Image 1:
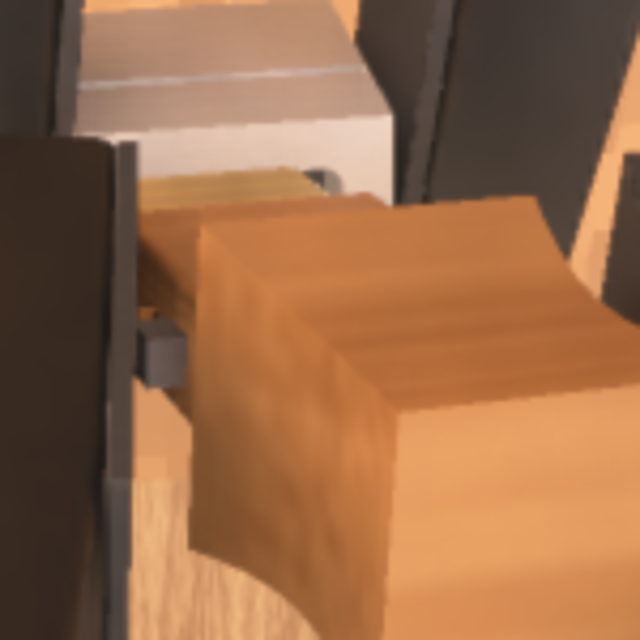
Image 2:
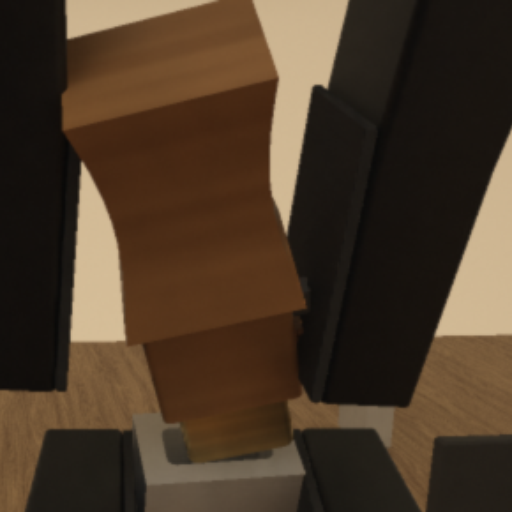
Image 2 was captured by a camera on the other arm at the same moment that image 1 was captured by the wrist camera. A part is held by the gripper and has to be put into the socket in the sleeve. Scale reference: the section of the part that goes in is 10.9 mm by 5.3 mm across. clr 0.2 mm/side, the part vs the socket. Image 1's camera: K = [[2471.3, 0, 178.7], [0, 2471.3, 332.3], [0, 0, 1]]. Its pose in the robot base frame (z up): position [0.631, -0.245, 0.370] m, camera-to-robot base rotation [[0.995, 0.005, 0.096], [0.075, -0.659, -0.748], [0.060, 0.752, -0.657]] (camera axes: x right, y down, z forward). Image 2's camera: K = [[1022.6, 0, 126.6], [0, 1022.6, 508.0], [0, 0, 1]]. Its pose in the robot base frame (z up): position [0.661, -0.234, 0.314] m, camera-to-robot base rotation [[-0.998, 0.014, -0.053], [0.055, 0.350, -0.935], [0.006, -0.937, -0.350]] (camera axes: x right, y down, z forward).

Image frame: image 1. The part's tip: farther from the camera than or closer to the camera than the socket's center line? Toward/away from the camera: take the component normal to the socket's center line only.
Closer
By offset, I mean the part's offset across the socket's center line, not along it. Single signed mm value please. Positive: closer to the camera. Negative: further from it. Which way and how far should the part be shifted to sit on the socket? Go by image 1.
-1
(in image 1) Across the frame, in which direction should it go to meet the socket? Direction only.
right
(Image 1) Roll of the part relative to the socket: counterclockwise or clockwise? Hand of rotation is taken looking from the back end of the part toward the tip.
Clockwise
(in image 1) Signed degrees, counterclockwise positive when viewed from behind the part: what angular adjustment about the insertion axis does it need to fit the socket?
+4
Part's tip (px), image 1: (198, 220)
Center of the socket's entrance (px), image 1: (235, 226)
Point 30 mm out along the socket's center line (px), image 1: (315, 482)
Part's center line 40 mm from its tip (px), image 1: (569, 570)
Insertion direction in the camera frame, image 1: [-0.09, -0.39, 0.92]
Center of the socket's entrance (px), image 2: (216, 443)
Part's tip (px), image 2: (239, 438)
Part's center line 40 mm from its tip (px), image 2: (163, 66)
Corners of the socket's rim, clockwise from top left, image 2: (160, 428), (263, 422), (275, 458), (168, 465)
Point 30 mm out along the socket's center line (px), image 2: (249, 181)
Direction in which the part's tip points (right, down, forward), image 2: [0.22, 0.65, 0.72]
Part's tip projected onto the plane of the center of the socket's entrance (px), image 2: (237, 448)
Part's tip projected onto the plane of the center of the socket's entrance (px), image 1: (195, 210)
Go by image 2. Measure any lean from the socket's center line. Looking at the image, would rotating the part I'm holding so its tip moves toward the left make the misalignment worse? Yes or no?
No
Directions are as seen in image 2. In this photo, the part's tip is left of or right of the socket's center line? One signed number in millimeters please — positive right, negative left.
2
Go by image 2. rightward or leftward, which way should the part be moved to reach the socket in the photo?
leftward
